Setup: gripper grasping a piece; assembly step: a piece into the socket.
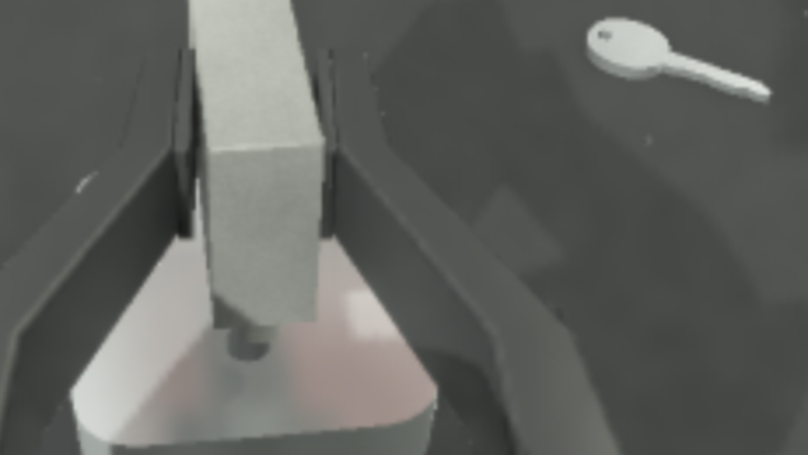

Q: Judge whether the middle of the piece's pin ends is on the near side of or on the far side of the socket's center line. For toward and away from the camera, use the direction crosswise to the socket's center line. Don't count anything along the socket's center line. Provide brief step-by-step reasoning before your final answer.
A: Lower end at x=249, y=271, socket at x=240, y=288
Gap along the axis ≈ 7.9 mm
Pushed straight in, it lands at x=250, y=303
Its miss has a component of 15.6 px to the near side
Scale that way ≈ 4.18 px/mm
Offset = 15.6 / 4.18 = 3.7 mm
So: Near side
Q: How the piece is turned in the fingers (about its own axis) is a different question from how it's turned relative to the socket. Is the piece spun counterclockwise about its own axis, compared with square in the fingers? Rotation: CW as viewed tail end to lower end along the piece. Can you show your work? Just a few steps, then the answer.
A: Across its lower end, its midline runs from x=228, y=273 to x=271, y=270
Square in the fingers, that would run from x=228, y=271 to x=271, y=271
So it's rolled about 6° counterclockwise
So: Yes
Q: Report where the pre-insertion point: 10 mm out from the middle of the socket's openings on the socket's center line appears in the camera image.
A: x=239, y=247
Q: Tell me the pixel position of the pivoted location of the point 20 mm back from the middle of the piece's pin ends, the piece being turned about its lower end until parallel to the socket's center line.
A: x=249, y=182
